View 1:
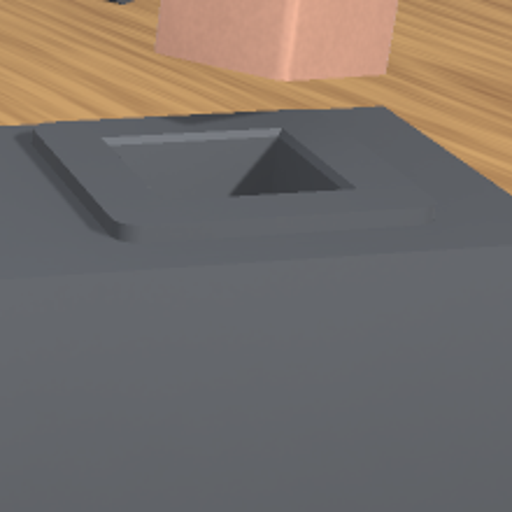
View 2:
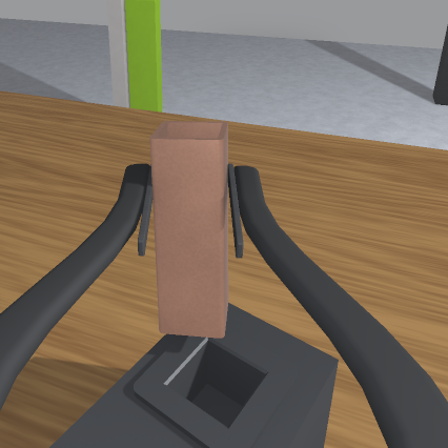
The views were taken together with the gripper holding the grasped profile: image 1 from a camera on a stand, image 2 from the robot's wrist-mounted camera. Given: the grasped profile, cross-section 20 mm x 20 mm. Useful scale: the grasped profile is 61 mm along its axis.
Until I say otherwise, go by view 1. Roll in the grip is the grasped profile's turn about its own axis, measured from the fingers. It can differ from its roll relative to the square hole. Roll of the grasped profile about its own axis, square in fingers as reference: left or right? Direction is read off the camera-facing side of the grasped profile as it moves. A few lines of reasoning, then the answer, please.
Across its bottom, its midline runs from (204, 48) to (338, 77)
Square in the fingers, that would run from (198, 49) to (344, 77)
So it's rolled about 8° left
Answer: Left
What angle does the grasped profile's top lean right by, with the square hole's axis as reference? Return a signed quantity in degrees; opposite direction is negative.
3
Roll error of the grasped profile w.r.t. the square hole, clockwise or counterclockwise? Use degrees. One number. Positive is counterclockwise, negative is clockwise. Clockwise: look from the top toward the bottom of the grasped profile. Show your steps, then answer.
Across its bottom, its midline runs from (204, 48) to (338, 77)
Matched to the square hole, that would run from (238, 49) to (303, 77)
So it's rolled about 29° counterclockwise
Answer: 29
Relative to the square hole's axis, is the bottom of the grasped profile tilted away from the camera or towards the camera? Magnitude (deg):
Towards, 8 degrees
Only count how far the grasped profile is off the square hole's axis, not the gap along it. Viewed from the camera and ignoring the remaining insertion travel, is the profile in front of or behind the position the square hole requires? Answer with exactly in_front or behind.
behind
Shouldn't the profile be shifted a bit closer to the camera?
Yes
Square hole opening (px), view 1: (225, 162)
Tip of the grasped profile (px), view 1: (269, 62)
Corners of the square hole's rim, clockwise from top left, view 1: (109, 139), (278, 130), (348, 187), (166, 198)
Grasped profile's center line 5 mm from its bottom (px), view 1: (276, 19)
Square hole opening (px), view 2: (216, 377)
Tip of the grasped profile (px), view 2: (195, 314)
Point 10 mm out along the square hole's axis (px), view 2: (217, 352)
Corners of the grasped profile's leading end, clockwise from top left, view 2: (170, 294), (228, 298), (224, 338), (158, 333)
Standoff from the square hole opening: 6.4 mm
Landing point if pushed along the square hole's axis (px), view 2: (195, 330)
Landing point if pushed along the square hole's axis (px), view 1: (264, 116)
